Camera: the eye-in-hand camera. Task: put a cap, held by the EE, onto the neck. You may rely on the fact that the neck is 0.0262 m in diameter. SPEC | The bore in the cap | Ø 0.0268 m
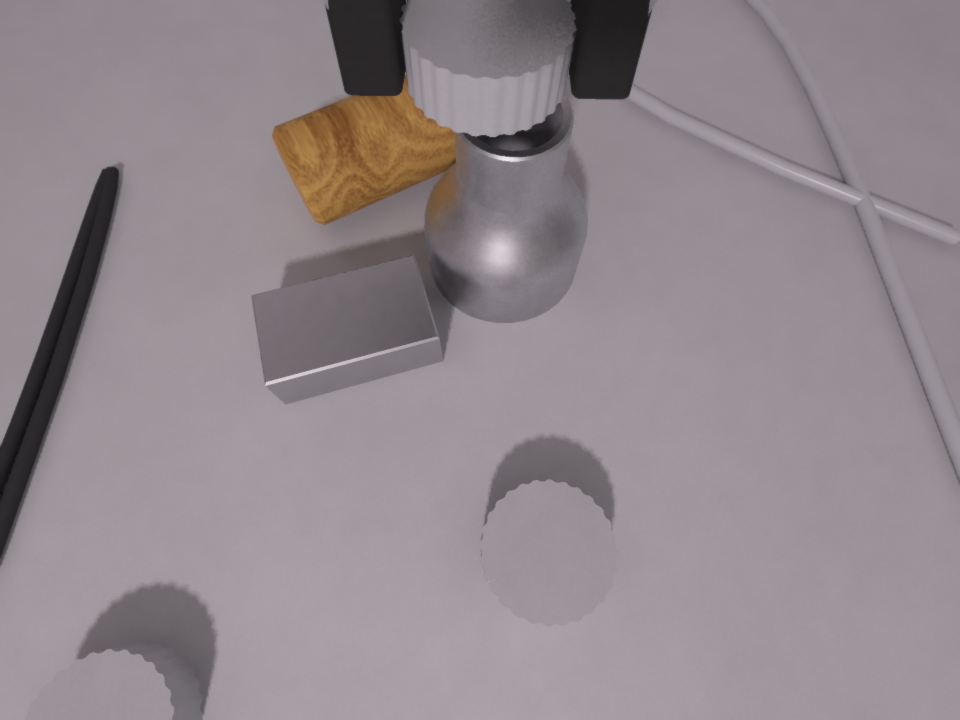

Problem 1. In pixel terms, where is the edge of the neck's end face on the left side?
[456, 110]
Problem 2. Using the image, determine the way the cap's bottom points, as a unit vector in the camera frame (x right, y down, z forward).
[-0.02, 0.41, 0.91]
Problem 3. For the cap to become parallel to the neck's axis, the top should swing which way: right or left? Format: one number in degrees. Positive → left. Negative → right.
1
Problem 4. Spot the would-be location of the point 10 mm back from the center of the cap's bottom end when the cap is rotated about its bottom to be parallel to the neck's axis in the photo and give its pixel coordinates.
[487, 30]
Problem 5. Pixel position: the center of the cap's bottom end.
[486, 78]
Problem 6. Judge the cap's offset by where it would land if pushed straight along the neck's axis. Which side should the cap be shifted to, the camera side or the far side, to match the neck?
The far side, 1.2 mm.
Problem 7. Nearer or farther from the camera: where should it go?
farther
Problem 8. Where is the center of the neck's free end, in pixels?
[514, 112]
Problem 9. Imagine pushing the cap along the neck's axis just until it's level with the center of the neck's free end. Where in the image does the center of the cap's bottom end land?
[485, 115]
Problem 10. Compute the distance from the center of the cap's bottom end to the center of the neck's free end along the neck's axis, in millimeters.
9.1 mm
